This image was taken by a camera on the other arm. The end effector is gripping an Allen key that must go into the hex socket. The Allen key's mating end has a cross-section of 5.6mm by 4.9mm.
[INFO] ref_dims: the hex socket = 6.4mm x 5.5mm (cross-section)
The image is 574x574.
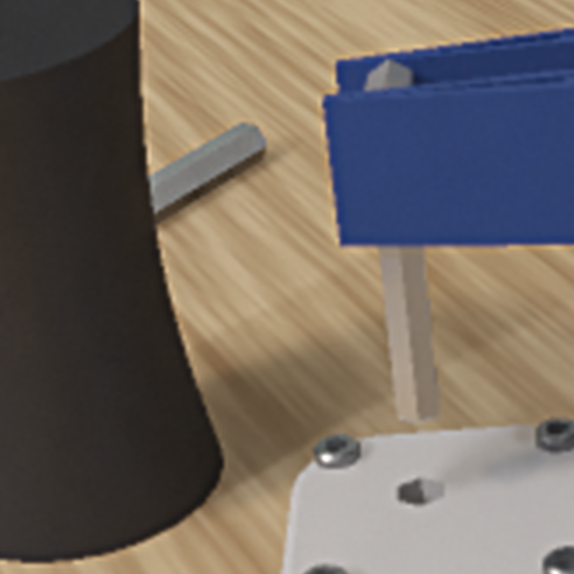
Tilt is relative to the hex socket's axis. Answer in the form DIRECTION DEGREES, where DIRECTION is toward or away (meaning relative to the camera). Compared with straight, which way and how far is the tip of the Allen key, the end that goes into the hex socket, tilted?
toward 10
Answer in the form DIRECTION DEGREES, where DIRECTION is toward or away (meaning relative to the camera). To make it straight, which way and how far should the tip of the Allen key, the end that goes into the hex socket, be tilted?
away 10
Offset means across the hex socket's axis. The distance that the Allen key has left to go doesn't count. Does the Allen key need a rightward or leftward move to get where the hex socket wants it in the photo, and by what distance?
Leftward, 1.0 mm
